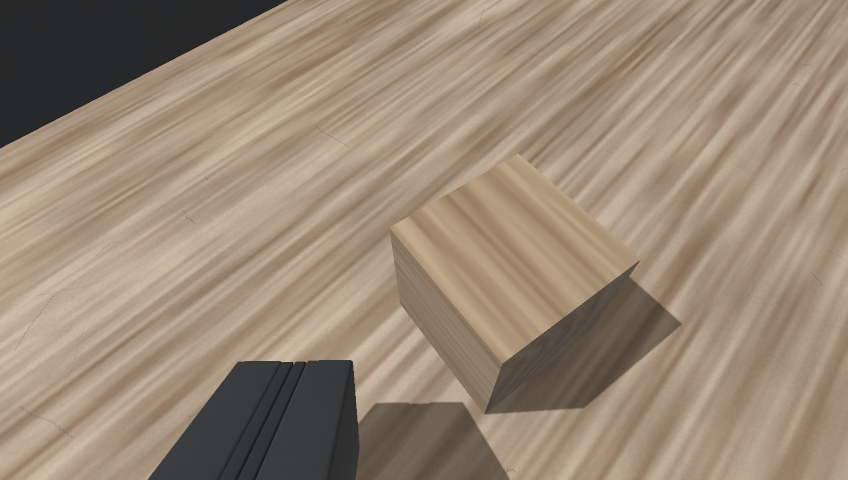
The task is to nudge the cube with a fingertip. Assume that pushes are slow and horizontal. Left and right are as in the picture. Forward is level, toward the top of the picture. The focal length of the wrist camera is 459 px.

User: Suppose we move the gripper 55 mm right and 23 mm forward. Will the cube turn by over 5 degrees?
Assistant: Yes.

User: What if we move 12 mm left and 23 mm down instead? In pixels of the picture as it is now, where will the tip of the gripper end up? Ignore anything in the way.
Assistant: [276, 430]

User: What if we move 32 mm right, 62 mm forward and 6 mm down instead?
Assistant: [440, 200]
